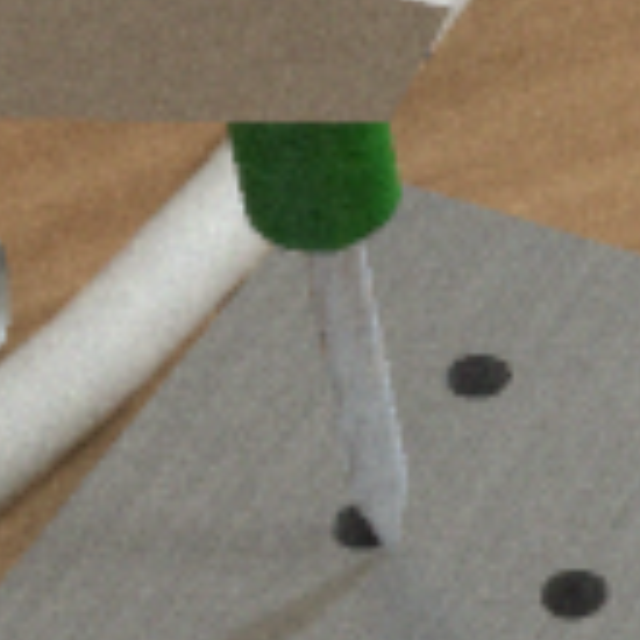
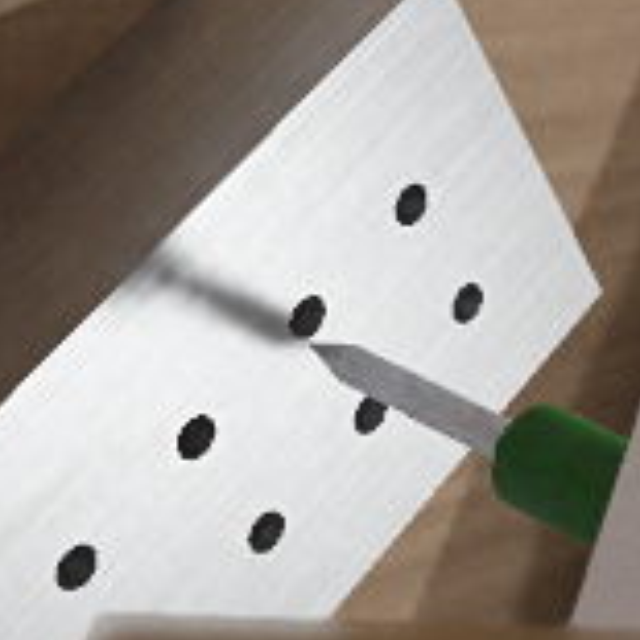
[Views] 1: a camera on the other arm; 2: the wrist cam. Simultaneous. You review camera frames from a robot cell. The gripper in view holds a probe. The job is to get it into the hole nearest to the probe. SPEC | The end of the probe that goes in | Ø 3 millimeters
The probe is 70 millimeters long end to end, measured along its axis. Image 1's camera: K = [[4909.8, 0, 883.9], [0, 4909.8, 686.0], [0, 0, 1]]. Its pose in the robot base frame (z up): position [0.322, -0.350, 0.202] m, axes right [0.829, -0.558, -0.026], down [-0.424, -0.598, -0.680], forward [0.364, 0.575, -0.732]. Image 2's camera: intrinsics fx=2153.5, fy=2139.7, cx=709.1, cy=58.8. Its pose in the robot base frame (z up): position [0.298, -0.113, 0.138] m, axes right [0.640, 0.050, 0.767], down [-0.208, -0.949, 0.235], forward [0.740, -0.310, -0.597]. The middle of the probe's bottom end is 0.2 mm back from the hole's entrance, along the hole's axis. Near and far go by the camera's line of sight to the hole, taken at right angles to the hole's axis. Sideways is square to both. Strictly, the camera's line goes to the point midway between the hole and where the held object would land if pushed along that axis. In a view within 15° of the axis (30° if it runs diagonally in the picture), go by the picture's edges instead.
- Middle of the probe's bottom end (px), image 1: (390, 547)
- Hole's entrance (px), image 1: (365, 525)
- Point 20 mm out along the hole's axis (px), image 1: (322, 237)
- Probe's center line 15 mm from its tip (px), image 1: (349, 337)
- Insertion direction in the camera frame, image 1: [0.03, 0.68, 0.73]
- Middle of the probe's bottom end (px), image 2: (311, 344)
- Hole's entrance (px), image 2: (307, 317)
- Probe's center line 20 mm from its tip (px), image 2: (490, 434)
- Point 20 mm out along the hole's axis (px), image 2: (494, 404)
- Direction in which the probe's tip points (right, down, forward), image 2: [-0.74, -0.23, 0.63]
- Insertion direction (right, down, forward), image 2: [-0.77, -0.24, 0.60]
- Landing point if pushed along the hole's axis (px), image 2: (310, 343)
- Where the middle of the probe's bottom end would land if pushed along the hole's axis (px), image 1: (390, 549)
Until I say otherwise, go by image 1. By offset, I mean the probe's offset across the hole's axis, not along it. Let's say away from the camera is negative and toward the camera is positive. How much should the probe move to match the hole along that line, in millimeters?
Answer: -2.0 mm
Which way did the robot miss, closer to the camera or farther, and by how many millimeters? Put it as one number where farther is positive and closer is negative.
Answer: -2.0 mm
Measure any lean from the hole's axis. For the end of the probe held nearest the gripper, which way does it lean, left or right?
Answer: left
